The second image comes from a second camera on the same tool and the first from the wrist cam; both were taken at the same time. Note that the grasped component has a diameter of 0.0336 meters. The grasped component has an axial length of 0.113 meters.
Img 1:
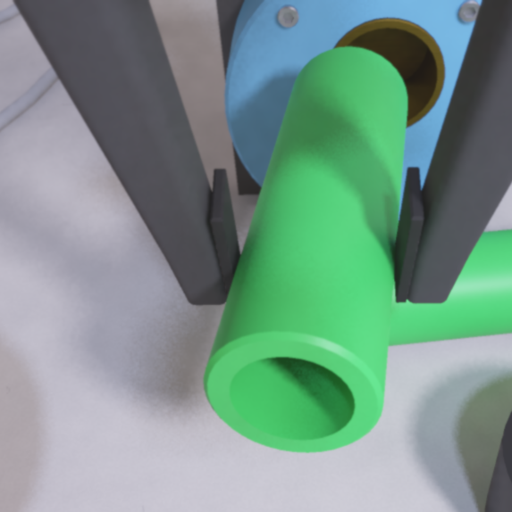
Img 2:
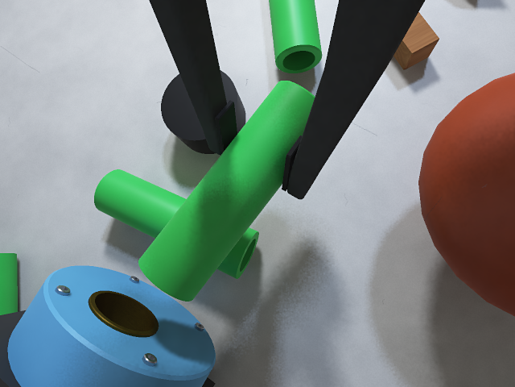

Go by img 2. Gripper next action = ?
Swing the grasped component's tail end 7 degrees left and 3 degrees away from the camera, pivoting on its tip. Shift the grasped component 9 mm left and 11 mm away from the camera. Then slide it straight in.
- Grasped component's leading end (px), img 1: [349, 103]
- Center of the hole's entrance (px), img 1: [384, 80]
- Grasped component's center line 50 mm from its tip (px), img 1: [329, 203]
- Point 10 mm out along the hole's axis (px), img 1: [386, 95]
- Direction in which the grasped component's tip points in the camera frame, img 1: [0.13, -0.70, 0.70]
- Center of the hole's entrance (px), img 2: [126, 311]
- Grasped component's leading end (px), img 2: [167, 278]
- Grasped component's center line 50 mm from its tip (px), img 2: [228, 199]
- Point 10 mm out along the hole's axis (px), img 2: [136, 294]
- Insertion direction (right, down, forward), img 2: [-0.51, 0.86, -0.08]
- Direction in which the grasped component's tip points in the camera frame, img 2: [-0.61, 0.79, -0.04]
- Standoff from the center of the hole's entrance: 28 mm
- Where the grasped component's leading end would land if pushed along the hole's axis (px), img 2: [137, 327]
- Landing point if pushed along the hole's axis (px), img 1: [346, 60]

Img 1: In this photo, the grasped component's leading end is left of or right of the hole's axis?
Left

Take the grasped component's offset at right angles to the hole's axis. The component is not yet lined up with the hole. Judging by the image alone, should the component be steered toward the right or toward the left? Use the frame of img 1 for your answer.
Toward the right
